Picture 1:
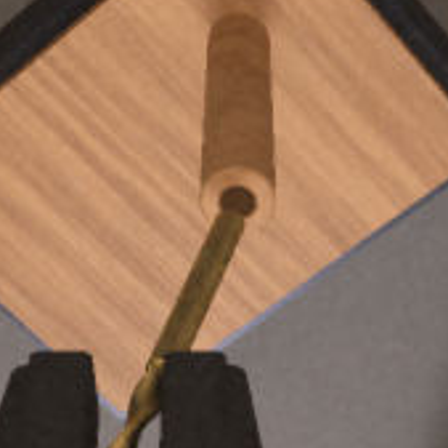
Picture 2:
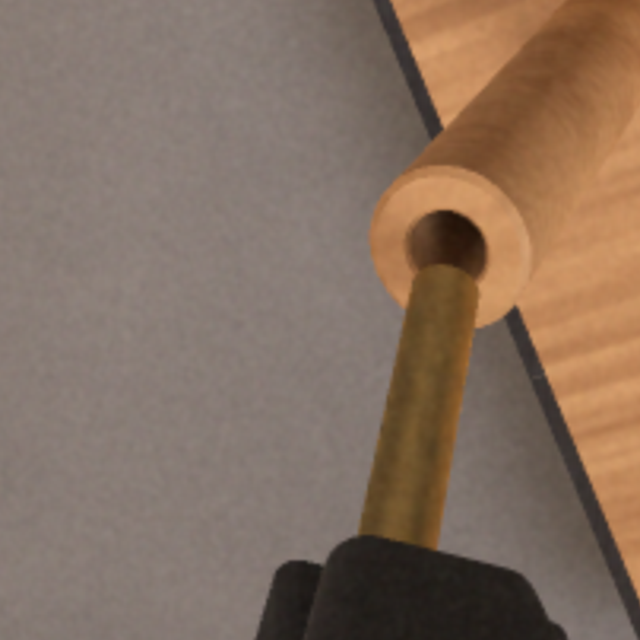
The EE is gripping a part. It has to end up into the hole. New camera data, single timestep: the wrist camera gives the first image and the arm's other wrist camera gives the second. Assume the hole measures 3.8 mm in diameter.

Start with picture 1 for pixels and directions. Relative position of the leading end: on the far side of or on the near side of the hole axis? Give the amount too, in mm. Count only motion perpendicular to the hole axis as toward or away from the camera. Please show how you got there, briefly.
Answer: Picture 1: leading end at [231, 220], hole at [237, 203]
Picture 2: leading end at [446, 287], hole at [446, 250]
Let g be the gap along the axis, d the offset away from picture 1's camera, and s the offset to the right in picture 1
s ≈ -0.6 mm
In picture 1 it looks 1.7 mm out along the axis: 0.47 g + 0.88 d = 1.7
In picture 2 it looks 1.3 mm out along the axis: 0.44 g - 0.28 d - 0.85 s = 1.3
Solving: g = 2.3 mm, d = 0.7 mm
Answer: far side, 0.7 mm
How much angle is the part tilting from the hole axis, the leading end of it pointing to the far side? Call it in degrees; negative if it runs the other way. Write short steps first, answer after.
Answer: Leading end at [231, 220]
30 mm back along its center line: [129, 441]
If it were straight, that would be at [229, 393]
The difference has a component of 63.9 px to the far side
At about 9.49 px/mm, that's 63.9 / 9.49 = 6.7 mm
Its back end leans asin(6.7 / 30) = 13° that way, so its leading end points to the near side
Answer: -13
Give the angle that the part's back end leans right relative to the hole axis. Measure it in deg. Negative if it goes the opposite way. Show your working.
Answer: Leading end at [231, 220]
30 mm back along its center line: [129, 441]
If it were straight, that would be at [229, 393]
The difference has a component of 101.1 px left
At about 11.64 px/mm, that's 101.1 / 11.64 = 8.7 mm
Its back end leans asin(8.7 / 30) = 17° that way, so its leading end points right
Answer: -17
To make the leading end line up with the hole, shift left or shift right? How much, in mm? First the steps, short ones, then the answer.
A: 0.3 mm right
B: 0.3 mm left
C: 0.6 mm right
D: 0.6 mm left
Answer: Leading end at [231, 220], hole at [237, 203]
Gap along the axis ≈ 2.1 mm
Pushed straight in, it lands at [231, 210]
Its miss has a component of 6.2 px left
Scale that way ≈ 9.76 px/mm
Offset = 6.2 / 9.76 = 0.6 mm
Answer: C
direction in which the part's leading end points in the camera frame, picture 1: [0.29, -0.66, 0.69]
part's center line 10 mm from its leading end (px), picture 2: [413, 458]
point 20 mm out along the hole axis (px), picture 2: [295, 446]
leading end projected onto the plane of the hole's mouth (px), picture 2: [458, 269]
